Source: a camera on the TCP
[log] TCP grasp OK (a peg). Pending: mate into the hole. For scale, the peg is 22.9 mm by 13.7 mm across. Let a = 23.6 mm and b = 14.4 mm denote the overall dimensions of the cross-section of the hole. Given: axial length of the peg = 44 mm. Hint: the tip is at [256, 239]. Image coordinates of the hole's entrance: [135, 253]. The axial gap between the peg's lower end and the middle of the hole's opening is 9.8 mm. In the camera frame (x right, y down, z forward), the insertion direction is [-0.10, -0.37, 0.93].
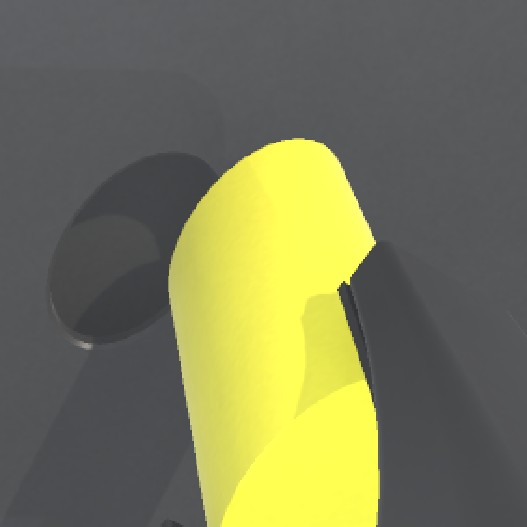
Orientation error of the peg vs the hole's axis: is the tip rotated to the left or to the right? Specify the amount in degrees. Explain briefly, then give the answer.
Tip at [256, 239]
30 mm back along its center line: [303, 400]
If it were straight, that would be at [303, 400]
The difference has a component of 0.0 px to the right
At about 12.64 px/mm, that's 0.0 / 12.64 = 0.0 mm
Its rear end leans asin(0.0 / 30) = 0° that way
=> 0°

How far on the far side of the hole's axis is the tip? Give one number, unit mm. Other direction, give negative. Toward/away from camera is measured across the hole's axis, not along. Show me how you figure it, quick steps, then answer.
Tip at [256, 239], hole at [135, 253]
Gap along the axis ≈ 9.8 mm
Pushed straight in, it lands at [244, 198]
Its miss has a component of 31.1 px nearer to the camera
Scale that way ≈ 8.87 px/mm
Offset = 31.1 / 8.87 = 3.5 mm
=> -3.5

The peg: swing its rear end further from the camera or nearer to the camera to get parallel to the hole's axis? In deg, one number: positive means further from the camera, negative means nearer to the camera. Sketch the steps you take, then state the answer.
Tip at [256, 239]
30 mm back along its center line: [303, 400]
If it were straight, that would be at [303, 400]
The difference has a component of 0.0 px nearer to the camera
At about 10.9 px/mm, that's 0.0 / 10.9 = 0.0 mm
Its rear end leans asin(0.0 / 30) = 0° that way
=> 0
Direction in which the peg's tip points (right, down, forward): [-0.10, -0.37, 0.93]
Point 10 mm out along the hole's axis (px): [141, 297]
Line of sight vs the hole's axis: 26°
